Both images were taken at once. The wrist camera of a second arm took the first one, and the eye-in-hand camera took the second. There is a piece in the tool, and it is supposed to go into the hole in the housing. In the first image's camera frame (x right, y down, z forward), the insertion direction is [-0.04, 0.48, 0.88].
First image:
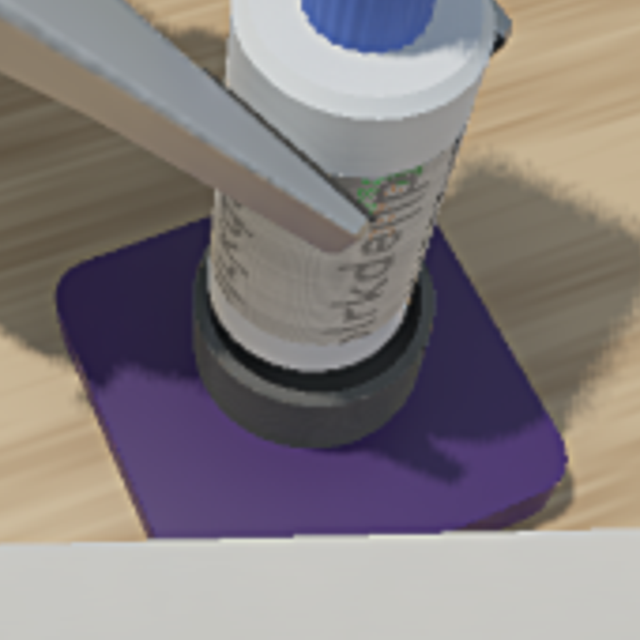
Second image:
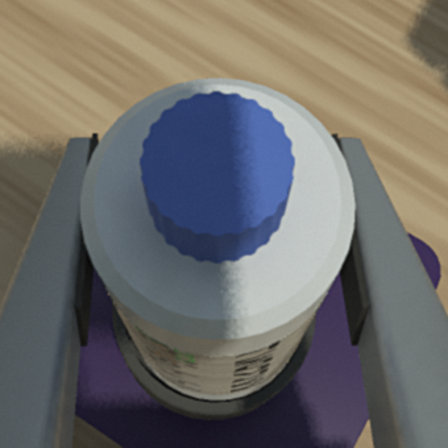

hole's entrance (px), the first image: [314, 294]
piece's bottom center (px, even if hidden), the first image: [307, 286]
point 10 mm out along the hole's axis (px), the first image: [318, 266]
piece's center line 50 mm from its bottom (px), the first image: [342, 115]
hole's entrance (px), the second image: [214, 307]
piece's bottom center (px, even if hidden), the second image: [216, 312]
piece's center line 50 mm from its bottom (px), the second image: [216, 247]
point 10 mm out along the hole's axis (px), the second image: [216, 298]
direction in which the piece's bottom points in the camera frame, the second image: [0.03, 0.40, 0.92]
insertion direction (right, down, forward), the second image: [-0.01, 0.38, 0.93]
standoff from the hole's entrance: 2.0 mm
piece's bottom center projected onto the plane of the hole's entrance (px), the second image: [215, 314]
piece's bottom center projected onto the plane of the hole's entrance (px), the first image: [306, 291]
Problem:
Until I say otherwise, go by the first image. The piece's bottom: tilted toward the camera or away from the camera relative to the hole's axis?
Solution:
toward
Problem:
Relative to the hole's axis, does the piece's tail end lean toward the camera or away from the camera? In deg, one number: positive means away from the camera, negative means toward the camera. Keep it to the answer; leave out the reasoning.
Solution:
2
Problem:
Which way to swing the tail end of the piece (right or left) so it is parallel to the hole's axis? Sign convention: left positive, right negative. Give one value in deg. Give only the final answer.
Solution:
2
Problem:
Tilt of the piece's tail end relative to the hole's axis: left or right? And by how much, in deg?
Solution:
right, 2°
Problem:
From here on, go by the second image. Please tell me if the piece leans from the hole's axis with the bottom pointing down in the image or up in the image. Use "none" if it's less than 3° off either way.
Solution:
none
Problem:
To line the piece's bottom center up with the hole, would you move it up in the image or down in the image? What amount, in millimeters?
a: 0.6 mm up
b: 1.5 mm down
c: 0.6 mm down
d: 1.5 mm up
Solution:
d
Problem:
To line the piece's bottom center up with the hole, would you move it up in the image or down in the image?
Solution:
up
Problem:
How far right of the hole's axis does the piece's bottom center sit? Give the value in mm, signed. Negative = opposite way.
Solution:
0.3
